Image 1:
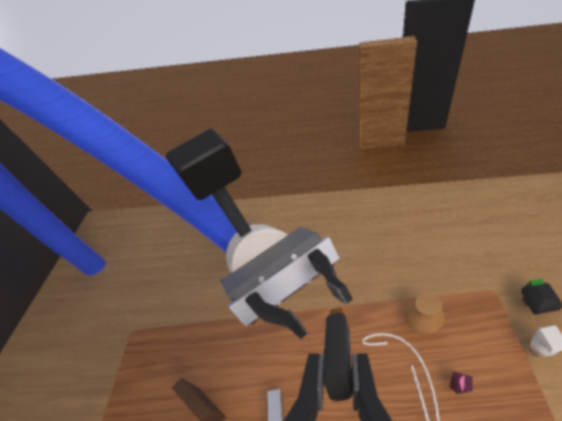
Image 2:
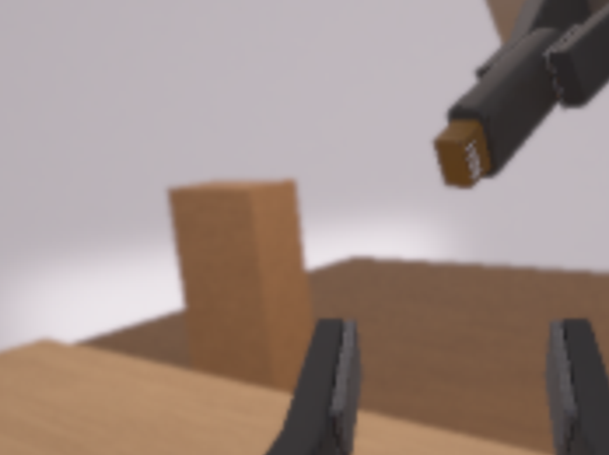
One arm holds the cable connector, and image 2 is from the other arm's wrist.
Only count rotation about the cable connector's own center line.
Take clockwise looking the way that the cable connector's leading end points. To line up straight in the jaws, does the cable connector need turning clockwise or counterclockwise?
Clockwise
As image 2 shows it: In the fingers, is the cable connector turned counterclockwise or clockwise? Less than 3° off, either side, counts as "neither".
Clockwise
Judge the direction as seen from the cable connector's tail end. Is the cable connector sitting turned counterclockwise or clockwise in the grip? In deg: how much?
Counterclockwise, 12°
